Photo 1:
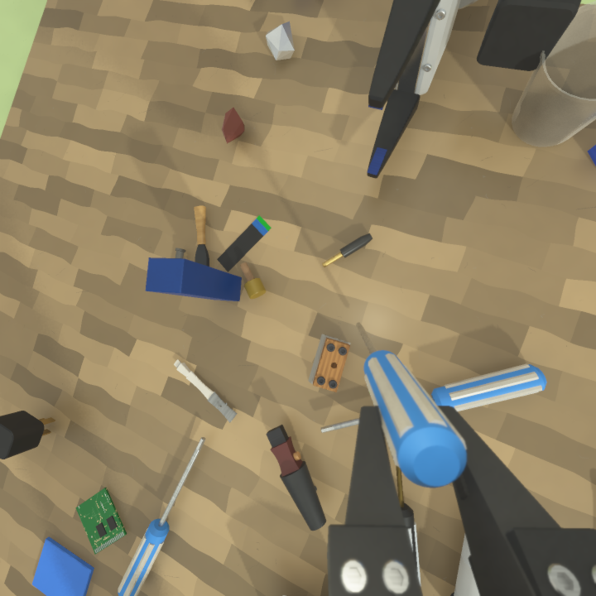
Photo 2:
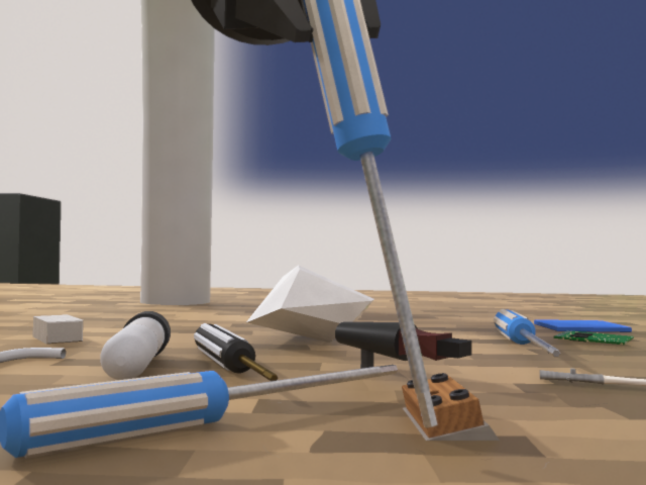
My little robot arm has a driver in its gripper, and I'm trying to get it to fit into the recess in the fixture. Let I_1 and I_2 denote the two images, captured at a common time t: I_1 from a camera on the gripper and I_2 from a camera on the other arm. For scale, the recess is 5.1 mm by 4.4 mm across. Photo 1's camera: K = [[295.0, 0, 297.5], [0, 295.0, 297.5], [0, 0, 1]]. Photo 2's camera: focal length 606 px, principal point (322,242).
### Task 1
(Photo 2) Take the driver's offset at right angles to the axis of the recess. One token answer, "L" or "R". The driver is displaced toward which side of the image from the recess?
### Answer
L

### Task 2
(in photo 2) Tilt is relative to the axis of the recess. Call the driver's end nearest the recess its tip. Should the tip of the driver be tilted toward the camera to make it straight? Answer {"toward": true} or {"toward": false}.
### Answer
{"toward": false}

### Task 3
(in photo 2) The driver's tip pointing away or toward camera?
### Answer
toward

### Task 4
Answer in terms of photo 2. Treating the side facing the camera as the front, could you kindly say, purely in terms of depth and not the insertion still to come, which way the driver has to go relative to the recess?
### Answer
Toward the back
